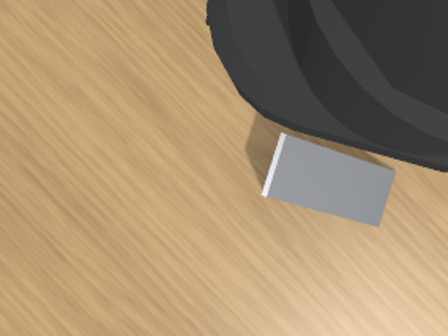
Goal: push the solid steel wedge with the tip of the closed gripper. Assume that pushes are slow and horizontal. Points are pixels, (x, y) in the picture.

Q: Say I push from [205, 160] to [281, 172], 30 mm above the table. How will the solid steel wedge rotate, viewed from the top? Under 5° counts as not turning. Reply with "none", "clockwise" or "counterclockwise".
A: none
